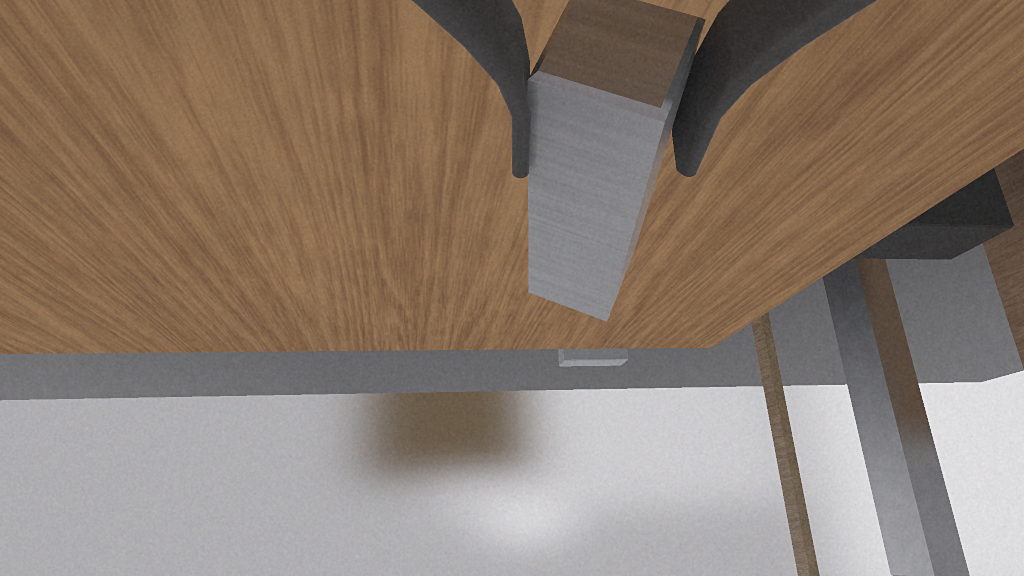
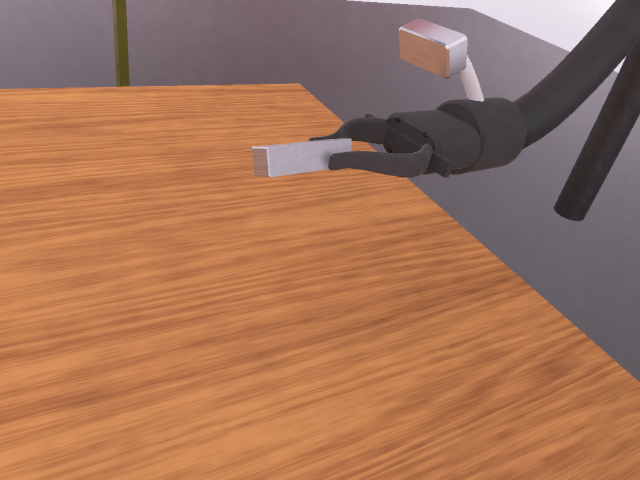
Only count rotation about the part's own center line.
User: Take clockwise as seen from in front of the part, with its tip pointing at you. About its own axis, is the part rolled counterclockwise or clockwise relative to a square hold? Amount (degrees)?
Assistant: counterclockwise, 23°
